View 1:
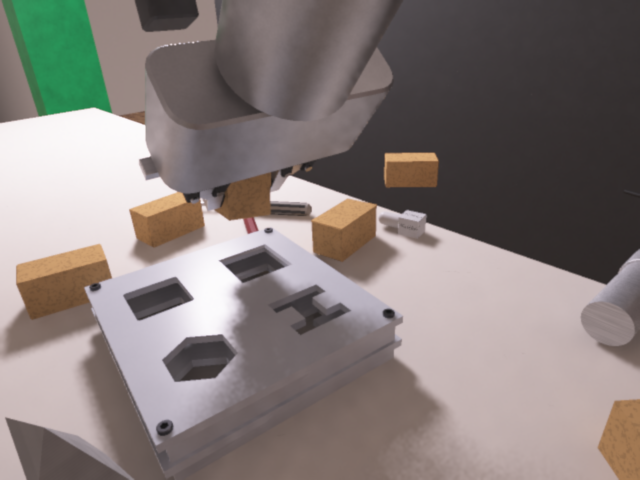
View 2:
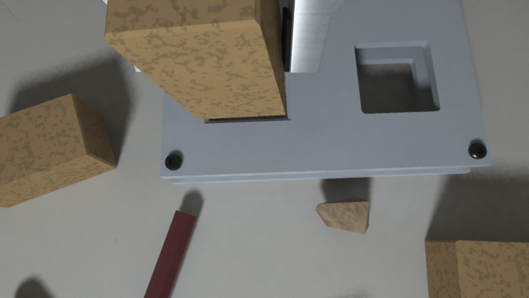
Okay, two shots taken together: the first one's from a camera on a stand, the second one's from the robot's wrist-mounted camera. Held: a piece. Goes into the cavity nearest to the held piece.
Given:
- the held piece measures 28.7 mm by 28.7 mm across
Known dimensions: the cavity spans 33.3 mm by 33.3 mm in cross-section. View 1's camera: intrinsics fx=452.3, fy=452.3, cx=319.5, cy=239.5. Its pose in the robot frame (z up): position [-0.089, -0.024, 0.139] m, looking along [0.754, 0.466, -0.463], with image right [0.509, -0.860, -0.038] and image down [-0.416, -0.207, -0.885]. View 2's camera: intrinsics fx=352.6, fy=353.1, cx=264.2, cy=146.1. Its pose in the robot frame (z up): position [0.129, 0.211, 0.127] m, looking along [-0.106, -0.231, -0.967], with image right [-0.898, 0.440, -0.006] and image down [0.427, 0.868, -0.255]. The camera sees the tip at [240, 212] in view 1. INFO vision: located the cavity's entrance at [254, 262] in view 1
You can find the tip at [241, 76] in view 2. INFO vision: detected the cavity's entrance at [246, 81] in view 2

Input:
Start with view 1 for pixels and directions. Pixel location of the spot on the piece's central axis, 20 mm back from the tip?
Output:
[239, 181]
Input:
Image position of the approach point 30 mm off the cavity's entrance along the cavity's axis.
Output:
[249, 221]
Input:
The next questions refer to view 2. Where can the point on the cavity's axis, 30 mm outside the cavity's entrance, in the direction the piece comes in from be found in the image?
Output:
[242, 44]
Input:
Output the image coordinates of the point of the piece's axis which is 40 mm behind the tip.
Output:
[204, 4]
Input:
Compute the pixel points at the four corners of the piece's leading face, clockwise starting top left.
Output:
[203, 41], [281, 35], [283, 113], [201, 117]
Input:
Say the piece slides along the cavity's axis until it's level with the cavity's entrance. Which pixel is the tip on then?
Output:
[246, 110]
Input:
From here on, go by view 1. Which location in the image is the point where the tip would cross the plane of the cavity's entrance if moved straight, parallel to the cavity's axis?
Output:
[246, 254]
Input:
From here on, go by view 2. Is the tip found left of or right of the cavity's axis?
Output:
Left
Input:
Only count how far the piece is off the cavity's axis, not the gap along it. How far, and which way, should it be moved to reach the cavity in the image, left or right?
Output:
1.7 mm right
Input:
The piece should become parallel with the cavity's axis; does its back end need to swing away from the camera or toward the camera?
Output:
Away
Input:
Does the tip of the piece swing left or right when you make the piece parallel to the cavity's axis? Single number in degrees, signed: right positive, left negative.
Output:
-8
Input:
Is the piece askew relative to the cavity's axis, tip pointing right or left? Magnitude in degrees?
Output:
Right, 8°
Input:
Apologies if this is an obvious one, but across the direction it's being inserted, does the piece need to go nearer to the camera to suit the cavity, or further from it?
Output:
further
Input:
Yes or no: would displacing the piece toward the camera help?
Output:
No
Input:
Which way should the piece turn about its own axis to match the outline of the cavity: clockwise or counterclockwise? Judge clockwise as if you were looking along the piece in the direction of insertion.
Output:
Counterclockwise
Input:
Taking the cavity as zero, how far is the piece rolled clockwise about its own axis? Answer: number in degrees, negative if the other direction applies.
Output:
2
